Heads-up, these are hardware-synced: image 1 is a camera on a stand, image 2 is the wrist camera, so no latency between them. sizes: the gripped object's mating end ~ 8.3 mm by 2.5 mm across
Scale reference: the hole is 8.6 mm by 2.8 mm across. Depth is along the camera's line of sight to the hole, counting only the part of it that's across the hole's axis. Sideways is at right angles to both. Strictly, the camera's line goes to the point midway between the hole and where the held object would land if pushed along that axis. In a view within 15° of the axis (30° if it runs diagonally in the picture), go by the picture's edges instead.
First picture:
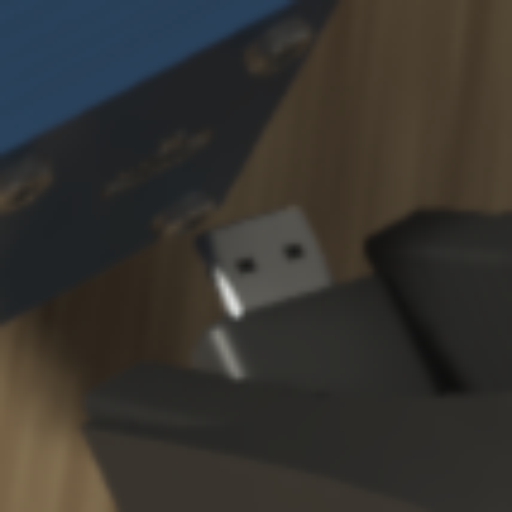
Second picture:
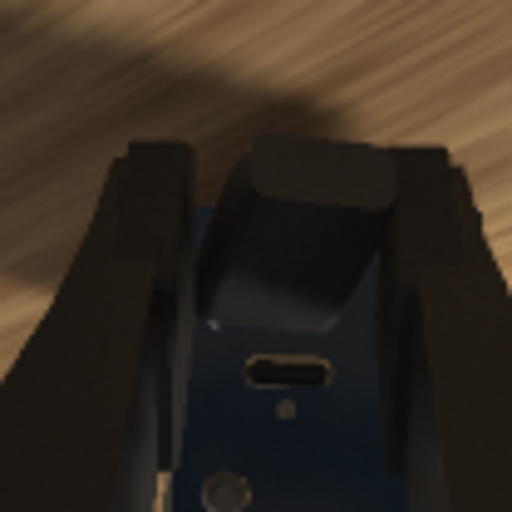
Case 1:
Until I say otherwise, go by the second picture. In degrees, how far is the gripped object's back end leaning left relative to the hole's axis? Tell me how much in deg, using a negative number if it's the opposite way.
-11.8
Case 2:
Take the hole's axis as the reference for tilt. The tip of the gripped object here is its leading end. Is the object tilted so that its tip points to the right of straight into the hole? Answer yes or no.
no
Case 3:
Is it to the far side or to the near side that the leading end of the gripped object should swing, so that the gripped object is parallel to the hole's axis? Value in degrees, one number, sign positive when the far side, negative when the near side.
-0.4
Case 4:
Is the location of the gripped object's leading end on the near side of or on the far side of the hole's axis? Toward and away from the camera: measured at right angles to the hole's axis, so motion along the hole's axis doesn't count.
far side
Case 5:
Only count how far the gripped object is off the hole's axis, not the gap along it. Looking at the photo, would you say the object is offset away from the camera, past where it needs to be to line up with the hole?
Yes
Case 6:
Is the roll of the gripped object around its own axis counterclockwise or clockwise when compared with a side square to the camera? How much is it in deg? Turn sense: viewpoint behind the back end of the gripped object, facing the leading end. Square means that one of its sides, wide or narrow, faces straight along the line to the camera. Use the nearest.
21.5 degrees counterclockwise
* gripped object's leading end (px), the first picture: (245, 223)
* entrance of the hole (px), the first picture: (156, 163)
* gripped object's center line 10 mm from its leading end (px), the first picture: (307, 352)
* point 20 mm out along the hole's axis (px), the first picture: (331, 403)
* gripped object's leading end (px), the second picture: (248, 325)
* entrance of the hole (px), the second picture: (287, 373)
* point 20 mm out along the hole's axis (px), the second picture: (289, 289)
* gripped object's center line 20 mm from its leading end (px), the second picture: (291, 236)
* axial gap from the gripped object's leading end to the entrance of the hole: 6.0 mm
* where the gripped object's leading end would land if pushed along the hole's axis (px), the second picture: (249, 349)
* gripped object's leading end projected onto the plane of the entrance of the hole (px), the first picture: (194, 154)
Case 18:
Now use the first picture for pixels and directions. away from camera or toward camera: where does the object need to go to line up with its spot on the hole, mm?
toward camera, 4.1 mm
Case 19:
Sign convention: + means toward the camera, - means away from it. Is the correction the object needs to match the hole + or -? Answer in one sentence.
The correction is +.
